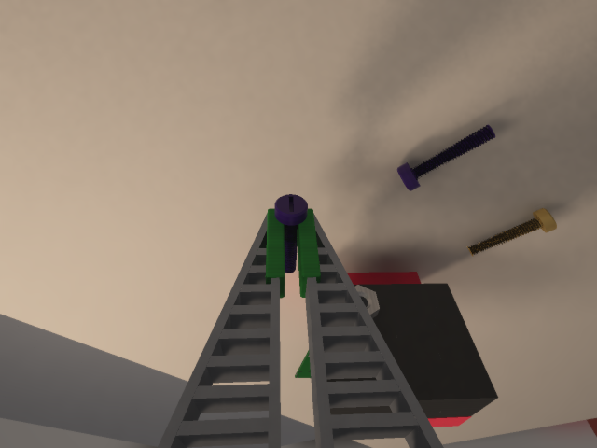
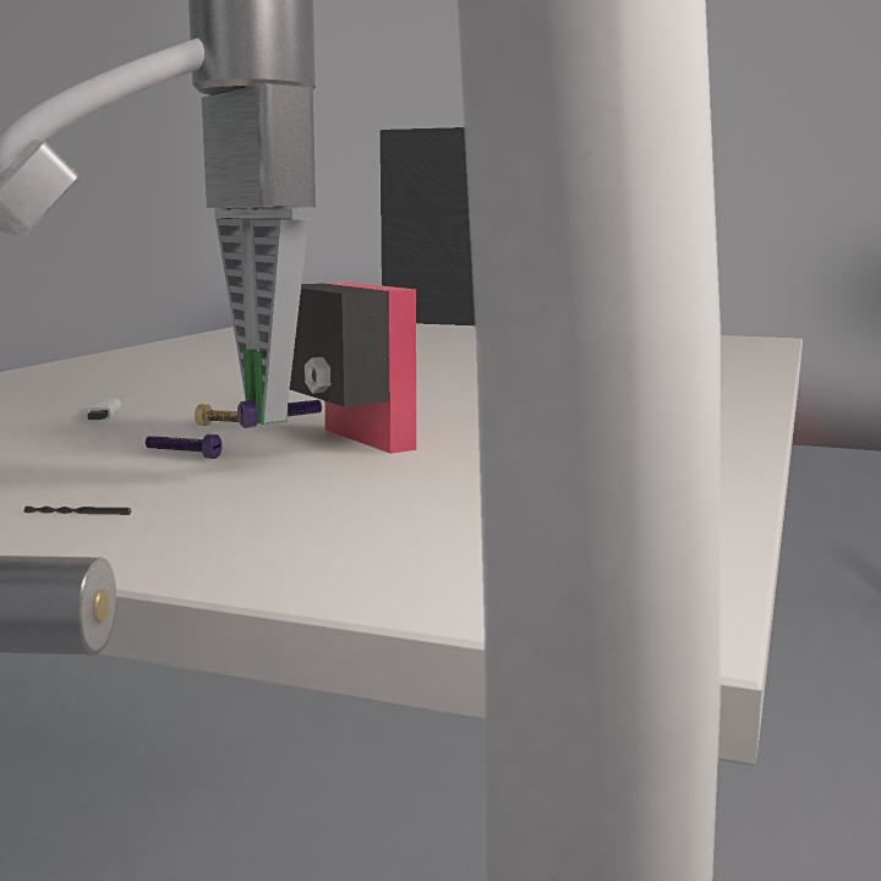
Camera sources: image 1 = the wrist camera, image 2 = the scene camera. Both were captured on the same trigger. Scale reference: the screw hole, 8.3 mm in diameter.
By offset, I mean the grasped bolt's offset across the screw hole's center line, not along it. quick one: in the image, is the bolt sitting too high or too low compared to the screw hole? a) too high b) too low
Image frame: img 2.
b

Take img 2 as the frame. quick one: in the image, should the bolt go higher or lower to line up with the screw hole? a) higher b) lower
a

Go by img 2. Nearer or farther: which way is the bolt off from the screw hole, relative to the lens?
Nearer

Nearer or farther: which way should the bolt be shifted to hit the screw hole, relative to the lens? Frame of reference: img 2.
Farther

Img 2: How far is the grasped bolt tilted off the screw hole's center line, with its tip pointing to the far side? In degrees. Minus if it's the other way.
0

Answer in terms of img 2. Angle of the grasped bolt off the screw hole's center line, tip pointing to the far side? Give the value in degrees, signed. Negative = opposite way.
0
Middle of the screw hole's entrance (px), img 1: [361, 300]
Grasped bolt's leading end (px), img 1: [288, 268]
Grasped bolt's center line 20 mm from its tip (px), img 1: [289, 244]
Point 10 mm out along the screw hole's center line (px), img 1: [364, 290]
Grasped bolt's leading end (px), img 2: [319, 406]
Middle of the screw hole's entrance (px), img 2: [312, 375]
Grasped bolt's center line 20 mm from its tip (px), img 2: [287, 409]
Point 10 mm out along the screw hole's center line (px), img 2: [297, 377]
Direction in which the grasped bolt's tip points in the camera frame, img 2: [0.83, -0.12, 0.55]
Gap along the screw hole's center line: 17.2 mm
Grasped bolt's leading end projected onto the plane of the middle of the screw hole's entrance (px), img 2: [345, 403]
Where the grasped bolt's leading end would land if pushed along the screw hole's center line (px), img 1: [288, 285]

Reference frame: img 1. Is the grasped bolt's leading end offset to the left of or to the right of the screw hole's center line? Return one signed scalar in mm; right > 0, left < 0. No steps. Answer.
-43.7

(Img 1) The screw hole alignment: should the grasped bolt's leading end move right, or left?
Right

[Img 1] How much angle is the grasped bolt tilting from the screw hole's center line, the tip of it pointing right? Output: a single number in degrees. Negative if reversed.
0
